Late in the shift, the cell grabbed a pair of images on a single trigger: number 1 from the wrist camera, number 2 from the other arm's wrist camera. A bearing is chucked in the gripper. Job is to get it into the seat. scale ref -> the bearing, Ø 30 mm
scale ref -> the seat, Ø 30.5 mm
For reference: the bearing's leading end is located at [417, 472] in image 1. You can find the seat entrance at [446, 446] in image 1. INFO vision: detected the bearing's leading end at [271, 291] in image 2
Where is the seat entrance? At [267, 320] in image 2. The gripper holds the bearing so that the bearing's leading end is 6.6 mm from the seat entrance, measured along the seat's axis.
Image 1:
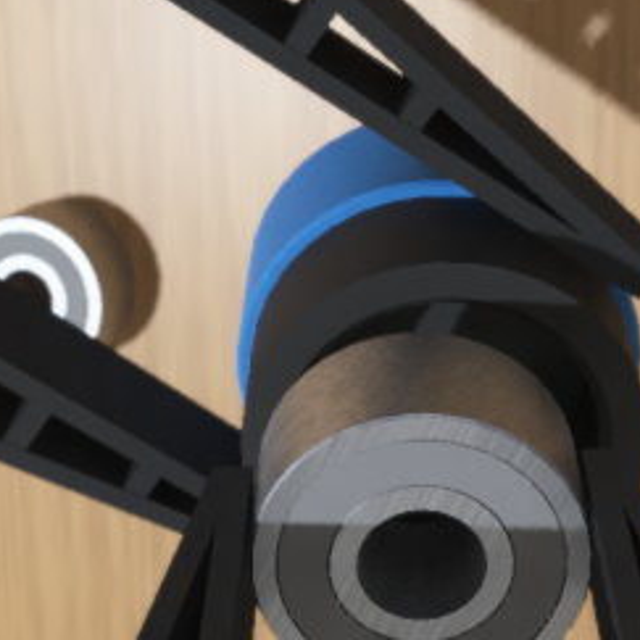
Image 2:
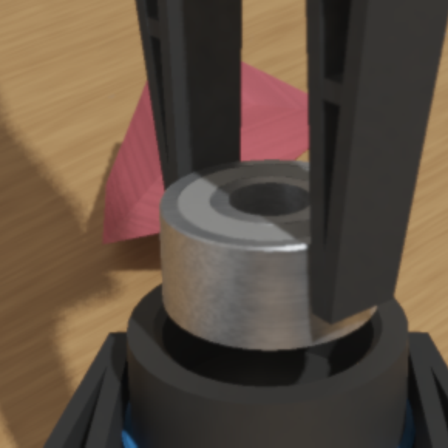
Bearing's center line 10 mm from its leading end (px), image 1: [420, 538]
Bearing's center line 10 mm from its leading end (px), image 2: [270, 225]
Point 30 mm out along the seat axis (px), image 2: [265, 123]
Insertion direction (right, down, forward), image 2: [0.01, 0.96, 0.28]
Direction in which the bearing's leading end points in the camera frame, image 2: [0.01, 0.96, 0.28]
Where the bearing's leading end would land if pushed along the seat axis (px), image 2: [271, 333]
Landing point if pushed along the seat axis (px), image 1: [415, 433]
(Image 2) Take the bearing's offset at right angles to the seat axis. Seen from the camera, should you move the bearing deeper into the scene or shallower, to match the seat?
Deeper
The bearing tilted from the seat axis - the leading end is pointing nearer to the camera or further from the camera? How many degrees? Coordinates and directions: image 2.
0.0°
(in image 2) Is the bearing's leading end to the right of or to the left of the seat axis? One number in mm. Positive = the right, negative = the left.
0.5
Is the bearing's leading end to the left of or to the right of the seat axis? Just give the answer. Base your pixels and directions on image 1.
Left
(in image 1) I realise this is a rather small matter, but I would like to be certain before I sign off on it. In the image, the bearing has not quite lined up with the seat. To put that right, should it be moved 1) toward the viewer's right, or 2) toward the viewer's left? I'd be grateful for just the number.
1
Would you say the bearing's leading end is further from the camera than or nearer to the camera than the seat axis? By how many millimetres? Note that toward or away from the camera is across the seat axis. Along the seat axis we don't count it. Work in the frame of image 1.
1.7 mm nearer
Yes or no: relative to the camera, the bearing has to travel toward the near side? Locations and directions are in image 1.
No
